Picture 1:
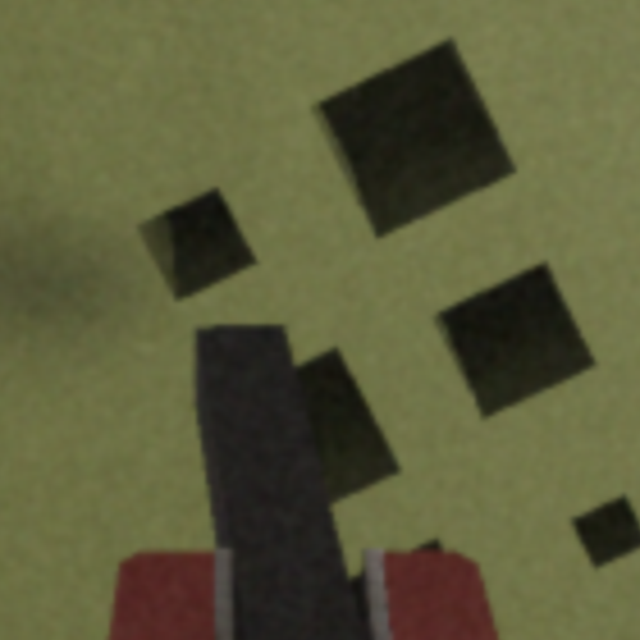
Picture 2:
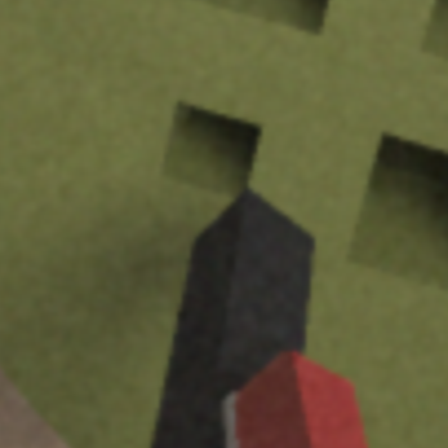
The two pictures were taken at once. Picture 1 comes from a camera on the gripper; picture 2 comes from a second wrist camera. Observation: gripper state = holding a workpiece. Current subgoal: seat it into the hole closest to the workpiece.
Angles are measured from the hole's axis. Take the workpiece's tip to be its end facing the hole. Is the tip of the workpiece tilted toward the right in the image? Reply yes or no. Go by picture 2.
no
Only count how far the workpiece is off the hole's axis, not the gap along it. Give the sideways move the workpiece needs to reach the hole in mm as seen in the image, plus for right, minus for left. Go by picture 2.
-6.3 mm
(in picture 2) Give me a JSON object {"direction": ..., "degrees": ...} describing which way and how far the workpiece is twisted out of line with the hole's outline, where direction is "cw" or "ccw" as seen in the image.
{"direction": "cw", "degrees": 27}
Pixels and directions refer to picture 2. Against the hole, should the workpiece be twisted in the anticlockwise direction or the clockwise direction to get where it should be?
anticlockwise
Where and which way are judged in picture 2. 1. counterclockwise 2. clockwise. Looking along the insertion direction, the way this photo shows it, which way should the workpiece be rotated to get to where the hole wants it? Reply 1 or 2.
1
